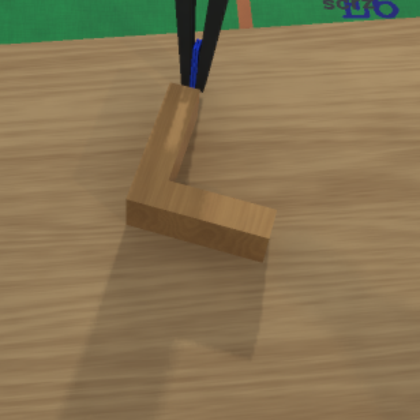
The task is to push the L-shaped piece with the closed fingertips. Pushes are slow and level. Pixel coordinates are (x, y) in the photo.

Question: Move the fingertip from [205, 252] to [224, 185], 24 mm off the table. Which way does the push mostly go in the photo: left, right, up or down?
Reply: up

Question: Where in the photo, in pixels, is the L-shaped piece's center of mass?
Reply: [185, 183]

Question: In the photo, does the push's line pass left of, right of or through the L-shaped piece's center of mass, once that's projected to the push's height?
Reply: Right of it

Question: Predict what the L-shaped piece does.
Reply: It slides, and turns counterclockwise by about 20° (seen from above).
